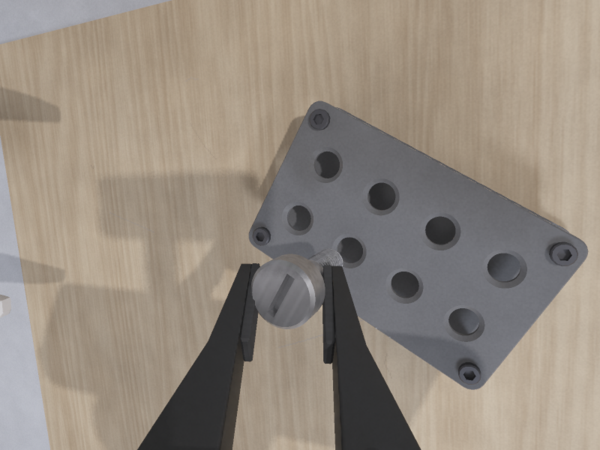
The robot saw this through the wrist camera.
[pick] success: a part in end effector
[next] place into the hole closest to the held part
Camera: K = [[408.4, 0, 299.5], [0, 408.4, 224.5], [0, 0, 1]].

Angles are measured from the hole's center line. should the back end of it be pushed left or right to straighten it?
right
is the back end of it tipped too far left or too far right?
left
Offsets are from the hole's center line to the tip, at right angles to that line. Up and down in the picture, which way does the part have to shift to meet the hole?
Down
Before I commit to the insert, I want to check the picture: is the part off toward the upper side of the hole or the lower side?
It's off toward the upper side in the picture.
